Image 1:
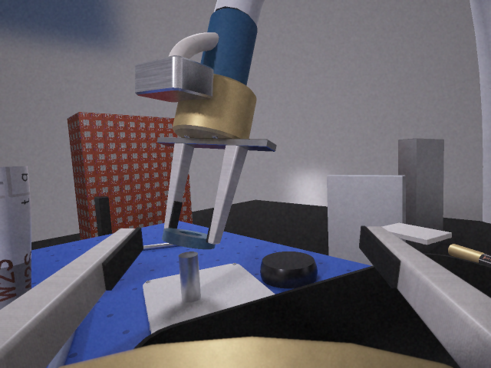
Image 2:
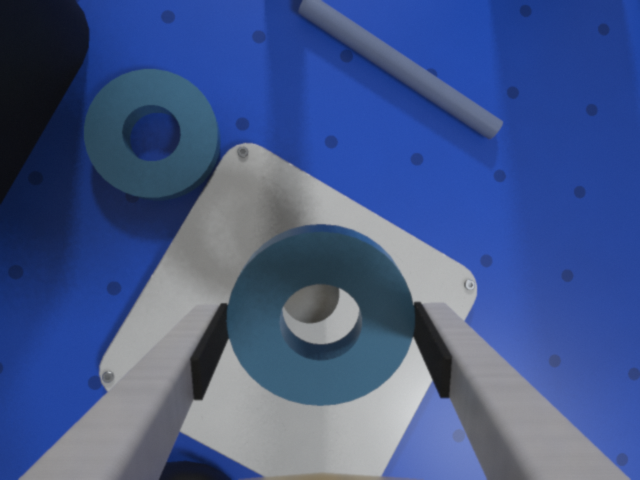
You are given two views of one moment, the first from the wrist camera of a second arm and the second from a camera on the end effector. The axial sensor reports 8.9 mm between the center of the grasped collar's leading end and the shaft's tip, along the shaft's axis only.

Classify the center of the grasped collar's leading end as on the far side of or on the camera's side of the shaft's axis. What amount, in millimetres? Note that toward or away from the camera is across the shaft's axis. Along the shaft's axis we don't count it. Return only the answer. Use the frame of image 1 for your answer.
3.7 mm to the far side
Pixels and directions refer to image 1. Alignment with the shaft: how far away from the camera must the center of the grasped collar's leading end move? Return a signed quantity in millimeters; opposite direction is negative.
-3.7
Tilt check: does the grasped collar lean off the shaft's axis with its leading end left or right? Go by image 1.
Left
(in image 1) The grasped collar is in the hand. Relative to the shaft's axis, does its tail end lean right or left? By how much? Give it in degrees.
16° right
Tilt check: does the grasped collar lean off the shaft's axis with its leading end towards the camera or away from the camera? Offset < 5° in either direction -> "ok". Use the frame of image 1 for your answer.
Towards
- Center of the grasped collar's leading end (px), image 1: (188, 243)
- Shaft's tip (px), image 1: (188, 254)
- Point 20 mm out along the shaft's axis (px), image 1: (186, 232)
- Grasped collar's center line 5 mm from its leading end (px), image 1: (189, 237)
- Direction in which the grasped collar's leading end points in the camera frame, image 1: [-0.19, 0.98, -0.08]
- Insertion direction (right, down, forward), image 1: [0.05, 0.99, 0.09]
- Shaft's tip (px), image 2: (310, 294)
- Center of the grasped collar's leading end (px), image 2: (320, 309)
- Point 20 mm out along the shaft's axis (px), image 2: (316, 301)
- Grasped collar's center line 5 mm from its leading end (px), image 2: (320, 316)
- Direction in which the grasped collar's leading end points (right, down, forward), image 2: [0.00, -0.25, 0.97]
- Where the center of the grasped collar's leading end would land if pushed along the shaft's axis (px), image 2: (317, 305)
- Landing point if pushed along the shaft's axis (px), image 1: (189, 253)
